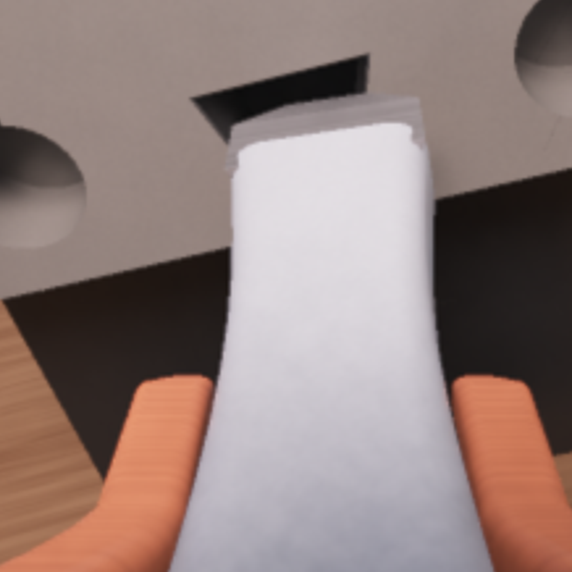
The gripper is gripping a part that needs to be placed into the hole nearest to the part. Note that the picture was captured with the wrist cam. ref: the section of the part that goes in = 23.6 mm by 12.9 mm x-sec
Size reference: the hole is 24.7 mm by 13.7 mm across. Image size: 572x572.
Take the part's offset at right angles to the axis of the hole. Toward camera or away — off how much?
1.3 mm toward the camera.

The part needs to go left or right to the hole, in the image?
Left

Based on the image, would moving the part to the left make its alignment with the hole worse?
No

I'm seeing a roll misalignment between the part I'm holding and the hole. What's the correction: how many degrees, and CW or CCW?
5° CCW
